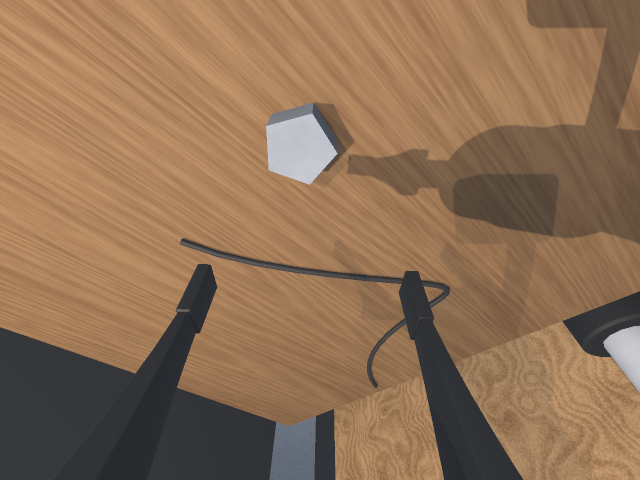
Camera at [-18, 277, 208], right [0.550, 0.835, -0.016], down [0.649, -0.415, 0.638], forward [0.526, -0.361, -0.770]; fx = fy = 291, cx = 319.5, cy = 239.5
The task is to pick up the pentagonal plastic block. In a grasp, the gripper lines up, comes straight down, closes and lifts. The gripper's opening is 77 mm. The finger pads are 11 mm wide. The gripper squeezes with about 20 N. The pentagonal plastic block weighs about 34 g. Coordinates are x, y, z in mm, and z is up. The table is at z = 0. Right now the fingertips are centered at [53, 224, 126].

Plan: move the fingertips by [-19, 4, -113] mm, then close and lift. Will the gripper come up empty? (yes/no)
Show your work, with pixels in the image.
Open fingertips: [247, 133] and [362, 137]
Their height above the table: 13 mm
Way in: clear.
The fingers overlap it by 11 mm from their tips.
Width at the pads: 45 mm
Once gripped, the pads press on it about 20° from head-on.
Weight: about 34 g
Center of mass: [300, 144], 6 mm horizontally from the middle of where it's gripped
The pads can hold that.
Answer: no
